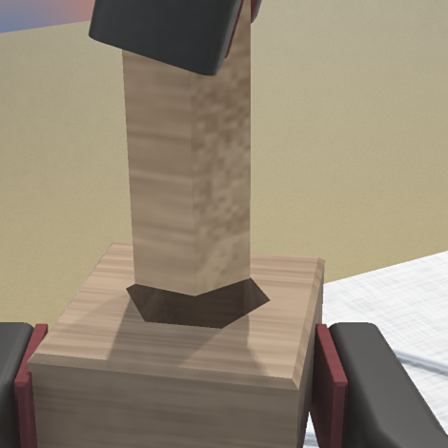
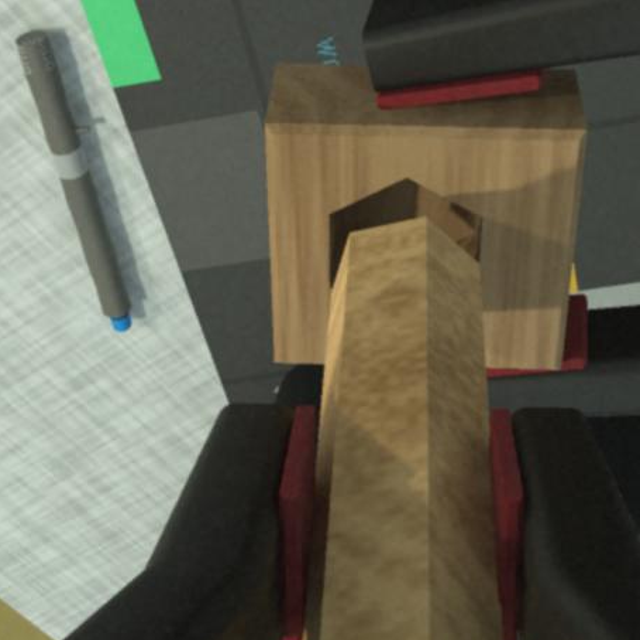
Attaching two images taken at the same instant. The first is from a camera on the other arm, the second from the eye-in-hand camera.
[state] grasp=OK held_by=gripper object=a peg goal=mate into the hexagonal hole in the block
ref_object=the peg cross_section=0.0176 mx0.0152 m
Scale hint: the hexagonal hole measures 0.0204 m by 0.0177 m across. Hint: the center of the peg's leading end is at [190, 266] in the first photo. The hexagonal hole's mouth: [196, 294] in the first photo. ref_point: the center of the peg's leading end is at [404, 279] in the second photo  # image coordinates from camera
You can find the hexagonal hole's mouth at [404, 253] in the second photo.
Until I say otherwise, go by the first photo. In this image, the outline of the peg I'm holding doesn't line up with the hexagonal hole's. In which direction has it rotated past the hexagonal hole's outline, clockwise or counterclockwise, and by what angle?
Clockwise, 14°.

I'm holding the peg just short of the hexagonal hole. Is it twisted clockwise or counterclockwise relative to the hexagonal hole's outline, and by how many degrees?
Clockwise, 14 degrees.
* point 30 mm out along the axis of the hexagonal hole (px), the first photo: [192, 79]
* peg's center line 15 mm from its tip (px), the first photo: [187, 161]
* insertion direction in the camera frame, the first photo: [0.02, 0.91, 0.42]
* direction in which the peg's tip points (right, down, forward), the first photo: [0.03, 0.91, 0.42]
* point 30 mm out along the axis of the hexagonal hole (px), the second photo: [401, 419]
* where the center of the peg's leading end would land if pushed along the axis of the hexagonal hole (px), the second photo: [405, 258]
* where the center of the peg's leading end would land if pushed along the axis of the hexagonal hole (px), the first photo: [191, 294]

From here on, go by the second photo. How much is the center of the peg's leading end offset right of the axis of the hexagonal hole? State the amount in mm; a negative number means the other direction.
0.1

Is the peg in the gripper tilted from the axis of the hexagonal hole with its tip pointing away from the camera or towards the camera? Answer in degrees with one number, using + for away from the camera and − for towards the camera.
0
